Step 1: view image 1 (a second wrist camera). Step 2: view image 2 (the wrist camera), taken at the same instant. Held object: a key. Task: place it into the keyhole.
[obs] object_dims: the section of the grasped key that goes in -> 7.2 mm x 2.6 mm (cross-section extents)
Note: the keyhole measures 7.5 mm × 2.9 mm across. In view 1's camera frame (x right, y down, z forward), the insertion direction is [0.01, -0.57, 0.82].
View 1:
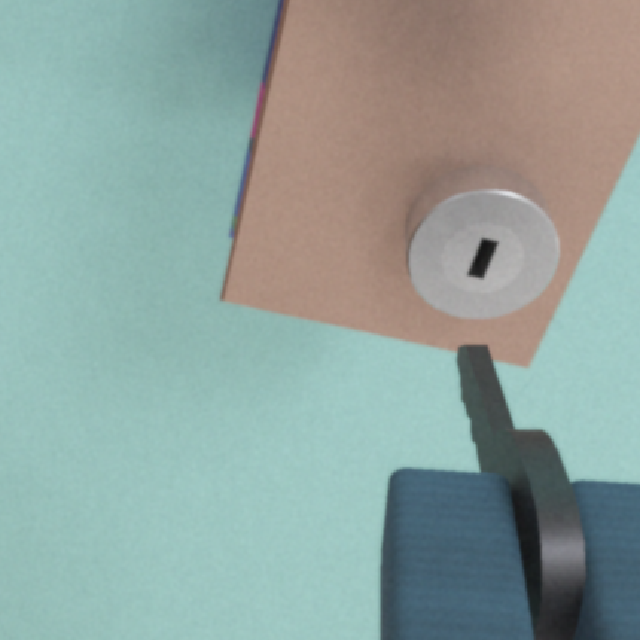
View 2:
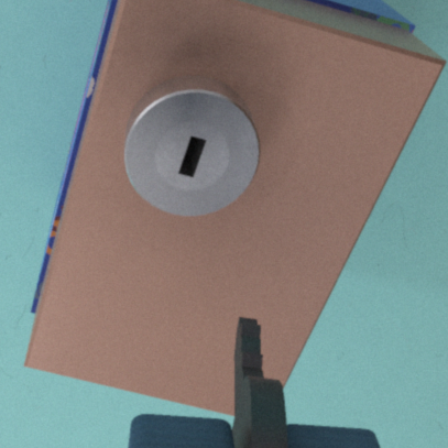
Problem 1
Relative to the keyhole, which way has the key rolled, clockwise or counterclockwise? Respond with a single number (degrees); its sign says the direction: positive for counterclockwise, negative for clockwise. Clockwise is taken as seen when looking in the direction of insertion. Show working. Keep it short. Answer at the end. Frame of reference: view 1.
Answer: Across its tip, its midline runs from (457,353) to (478,353)
Matched to the keyhole, that would run from (457,352) to (477,355)
So it's rolled about 11° counterclockwise
Answer: 11
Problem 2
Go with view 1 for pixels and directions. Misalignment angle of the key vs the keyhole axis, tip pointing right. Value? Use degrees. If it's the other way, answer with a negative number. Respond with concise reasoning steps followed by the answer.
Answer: Tip at (467,353)
30 mm back along its center line: (527,552)
If it were straight, that would be at (496,555)
The difference has a component of 31.1 px right
At about 10.98 px/mm, that's 31.1 / 10.98 = 2.8 mm
Its tail end leans asin(2.8 / 30) = 5° that way, so its tip points left
Answer: -5
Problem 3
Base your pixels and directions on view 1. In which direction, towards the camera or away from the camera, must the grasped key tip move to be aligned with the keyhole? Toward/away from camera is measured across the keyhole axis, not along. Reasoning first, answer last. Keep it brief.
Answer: View 1: tip at (467,353), keyhole at (482,258)
View 2: tip at (246,324), keyhole at (192,156)
Let g be the gap along the axis, d the offset away from view 1's camera, and s the offset to the right in view 1
s ≈ -4.1 mm
In view 1 it looks 10.8 mm out along the axis: 0.54 g + 0.84 d + 0.02 s = 10.8
In view 2 it looks 24.6 mm out along the axis: 0.38 g - 0.93 d + 0.02 s = 24.6
Solving: g = 37.6 mm, d = -11.2 mm
Answer: away
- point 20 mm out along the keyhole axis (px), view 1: (496,333)
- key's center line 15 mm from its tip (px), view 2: (249,391)
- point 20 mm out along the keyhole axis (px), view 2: (199,205)
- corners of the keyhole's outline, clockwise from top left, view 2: (191,135), (206,139), (193,177), (178,173)
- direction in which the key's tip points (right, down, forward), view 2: [0.14, -0.51, 0.85]
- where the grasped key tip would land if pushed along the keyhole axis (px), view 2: (223,209)
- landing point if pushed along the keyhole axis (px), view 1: (446,201)
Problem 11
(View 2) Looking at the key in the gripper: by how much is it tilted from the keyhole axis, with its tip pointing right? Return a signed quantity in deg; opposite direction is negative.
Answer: 5
